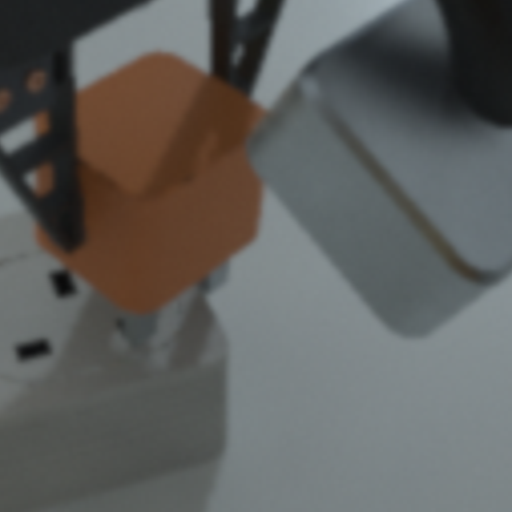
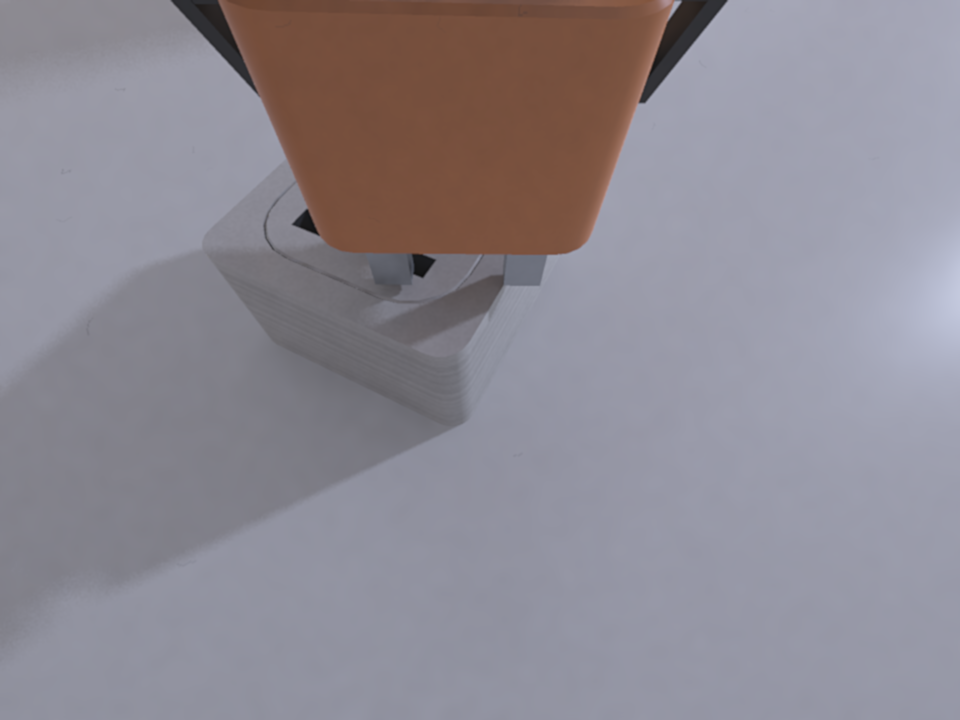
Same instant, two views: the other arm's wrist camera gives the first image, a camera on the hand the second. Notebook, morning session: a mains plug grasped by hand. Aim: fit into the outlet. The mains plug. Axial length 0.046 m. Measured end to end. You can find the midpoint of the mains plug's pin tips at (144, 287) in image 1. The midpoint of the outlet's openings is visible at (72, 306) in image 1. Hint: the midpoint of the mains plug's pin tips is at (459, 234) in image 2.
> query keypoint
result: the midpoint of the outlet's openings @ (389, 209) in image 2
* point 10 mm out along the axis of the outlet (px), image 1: (70, 271)
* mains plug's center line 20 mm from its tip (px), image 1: (148, 218)
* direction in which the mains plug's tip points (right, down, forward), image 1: [-0.06, 0.82, 0.57]
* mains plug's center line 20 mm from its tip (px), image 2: (456, 142)
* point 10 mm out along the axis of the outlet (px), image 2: (379, 165)
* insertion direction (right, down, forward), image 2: [0.00, 0.50, 0.87]
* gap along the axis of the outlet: 1.2 mm
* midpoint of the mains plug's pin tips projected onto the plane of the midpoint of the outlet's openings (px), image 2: (459, 239)
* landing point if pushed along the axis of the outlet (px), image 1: (144, 291)
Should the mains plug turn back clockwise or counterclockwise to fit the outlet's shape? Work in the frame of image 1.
clockwise
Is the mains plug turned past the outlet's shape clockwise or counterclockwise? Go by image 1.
counterclockwise
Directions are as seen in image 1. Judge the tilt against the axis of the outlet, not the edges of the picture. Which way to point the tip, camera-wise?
Toward the camera.
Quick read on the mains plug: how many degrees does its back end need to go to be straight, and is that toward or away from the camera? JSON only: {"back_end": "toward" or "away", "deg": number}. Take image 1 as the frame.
{"back_end": "away", "deg": 1.6}
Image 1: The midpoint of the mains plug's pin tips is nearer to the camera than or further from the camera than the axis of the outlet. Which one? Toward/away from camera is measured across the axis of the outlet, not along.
further
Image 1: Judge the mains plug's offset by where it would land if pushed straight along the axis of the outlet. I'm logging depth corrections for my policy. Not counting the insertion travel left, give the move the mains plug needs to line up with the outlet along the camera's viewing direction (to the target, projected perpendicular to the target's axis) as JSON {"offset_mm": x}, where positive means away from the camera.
{"offset_mm": -3.2}
